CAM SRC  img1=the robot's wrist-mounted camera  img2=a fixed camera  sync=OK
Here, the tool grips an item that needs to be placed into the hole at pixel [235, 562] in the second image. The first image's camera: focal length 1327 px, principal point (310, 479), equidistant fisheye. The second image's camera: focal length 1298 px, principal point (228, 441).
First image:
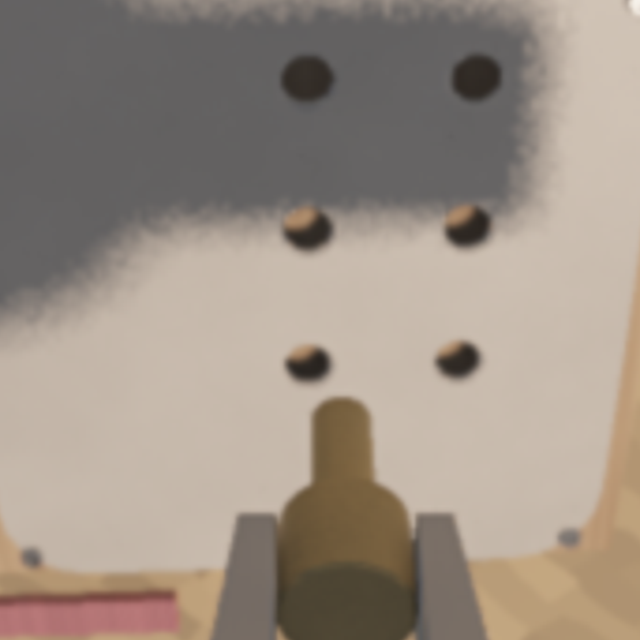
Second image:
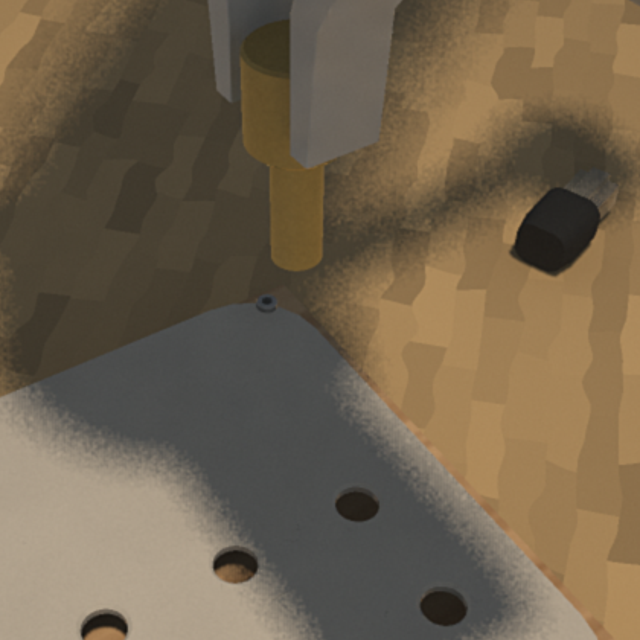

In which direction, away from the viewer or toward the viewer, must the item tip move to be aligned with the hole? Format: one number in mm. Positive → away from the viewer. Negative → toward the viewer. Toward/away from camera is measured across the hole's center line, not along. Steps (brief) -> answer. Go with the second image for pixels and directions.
The second image: tip at (296, 254), hole at (235, 562)
The first image: tip at (341, 421), hole at (308, 232)
Let g be the gap along the axis, d the offset away from the second image's camera, and s the offset to the right in the second image
s ≈ 9.6 mm
In the second image it looks 47.6 mm out along the axis: 0.58 g + 0.81 d - 0.03 s = 47.6
In the first image it looks 24.5 mm out along the axis: 0.46 g - 0.55 d - 0.69 s = 24.5
Solving: g = 74.5 mm, d = 5.7 mm
Final answer: -5.7

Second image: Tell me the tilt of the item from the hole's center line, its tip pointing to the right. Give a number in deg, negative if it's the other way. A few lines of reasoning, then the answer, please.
Tip at (296, 254)
10 mm back along its center line: (296, 201)
If it were straight, that would be at (298, 203)
The difference has a component of 2.1 px to the left
At about 6.67 px/mm, that's 2.1 / 6.67 = 0.3 mm
Its rear end leans asin(0.3 / 10) = 2° that way, so its tip points to the right
Final answer: 2

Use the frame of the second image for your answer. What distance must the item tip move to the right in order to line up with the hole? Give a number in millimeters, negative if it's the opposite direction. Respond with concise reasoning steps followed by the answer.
Tip at (296, 254), hole at (235, 562)
Gap along the axis ≈ 73.9 mm
Pushed straight in, it lands at (284, 539)
Its miss has a component of 48.7 px to the right
Scale that way ≈ 5.07 px/mm
Offset = 48.7 / 5.07 = 9.6 mm
Final answer: -9.6

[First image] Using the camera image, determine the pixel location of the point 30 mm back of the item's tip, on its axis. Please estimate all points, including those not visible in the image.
(345, 580)

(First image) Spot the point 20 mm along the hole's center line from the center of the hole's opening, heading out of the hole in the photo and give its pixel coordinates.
(314, 287)

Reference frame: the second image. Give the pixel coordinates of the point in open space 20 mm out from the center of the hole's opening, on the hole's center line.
(235, 498)

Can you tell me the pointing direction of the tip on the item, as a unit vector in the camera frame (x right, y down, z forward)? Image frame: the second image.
[0.04, 0.69, 0.72]

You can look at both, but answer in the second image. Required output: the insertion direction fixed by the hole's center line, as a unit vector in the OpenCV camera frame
[0.01, 0.66, 0.75]

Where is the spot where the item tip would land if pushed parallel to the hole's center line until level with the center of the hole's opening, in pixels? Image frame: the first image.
(309, 175)

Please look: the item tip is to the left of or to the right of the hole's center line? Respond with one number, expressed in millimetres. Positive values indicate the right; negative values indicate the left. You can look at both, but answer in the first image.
1.5

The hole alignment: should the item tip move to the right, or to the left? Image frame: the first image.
Left

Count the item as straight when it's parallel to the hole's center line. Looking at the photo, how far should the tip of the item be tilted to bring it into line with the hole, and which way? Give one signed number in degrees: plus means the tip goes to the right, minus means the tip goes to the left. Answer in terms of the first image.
-3°
